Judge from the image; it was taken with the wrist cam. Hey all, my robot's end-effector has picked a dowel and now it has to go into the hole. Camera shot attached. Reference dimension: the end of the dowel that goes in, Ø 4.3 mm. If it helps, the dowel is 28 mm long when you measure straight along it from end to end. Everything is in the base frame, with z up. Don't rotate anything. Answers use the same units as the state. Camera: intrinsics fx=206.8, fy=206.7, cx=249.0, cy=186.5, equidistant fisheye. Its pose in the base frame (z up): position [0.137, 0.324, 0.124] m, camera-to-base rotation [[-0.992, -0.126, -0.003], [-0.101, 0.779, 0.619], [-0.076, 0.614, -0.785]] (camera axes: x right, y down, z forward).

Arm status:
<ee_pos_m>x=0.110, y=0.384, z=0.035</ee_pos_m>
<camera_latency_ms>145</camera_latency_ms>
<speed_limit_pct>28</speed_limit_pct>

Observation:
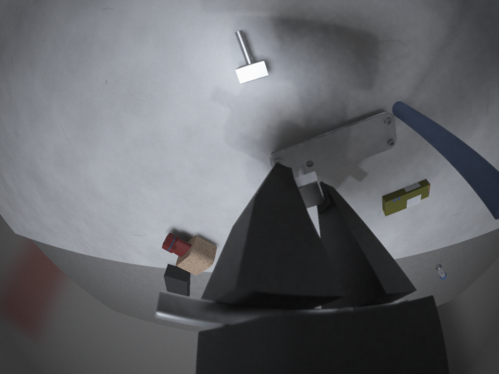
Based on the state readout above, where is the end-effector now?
x=0.110, y=0.384, z=0.035
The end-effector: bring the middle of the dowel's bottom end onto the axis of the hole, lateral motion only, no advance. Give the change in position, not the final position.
x=-0.008, y=0.003, z=0.000
